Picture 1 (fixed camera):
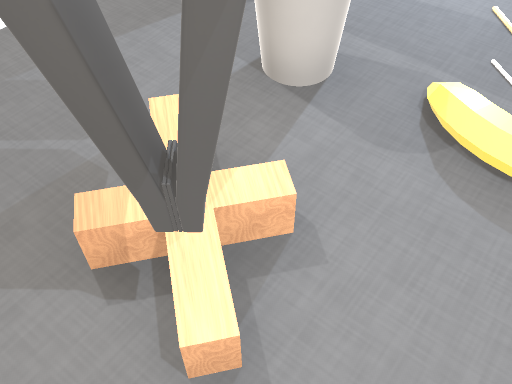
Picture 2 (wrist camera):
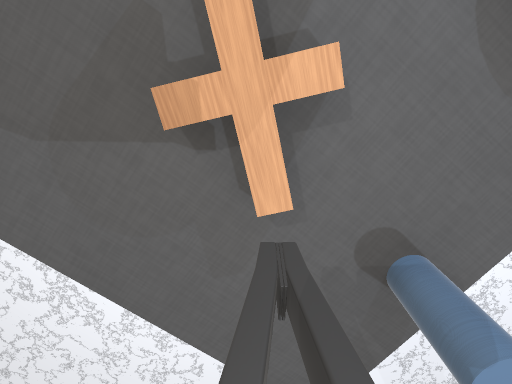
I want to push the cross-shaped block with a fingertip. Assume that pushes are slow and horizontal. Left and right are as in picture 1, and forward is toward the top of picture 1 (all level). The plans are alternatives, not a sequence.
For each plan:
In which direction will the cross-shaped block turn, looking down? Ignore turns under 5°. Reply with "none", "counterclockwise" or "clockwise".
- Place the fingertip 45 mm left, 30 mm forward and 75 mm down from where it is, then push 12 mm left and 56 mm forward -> clockwise
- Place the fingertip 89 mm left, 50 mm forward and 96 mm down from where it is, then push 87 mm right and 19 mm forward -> none
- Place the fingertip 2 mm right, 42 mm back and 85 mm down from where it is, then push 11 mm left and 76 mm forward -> none
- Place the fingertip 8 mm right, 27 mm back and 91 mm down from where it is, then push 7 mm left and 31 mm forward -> none
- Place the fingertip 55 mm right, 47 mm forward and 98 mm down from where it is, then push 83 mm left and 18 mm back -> clockwise
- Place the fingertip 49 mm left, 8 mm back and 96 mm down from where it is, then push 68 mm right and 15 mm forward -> counterclockwise
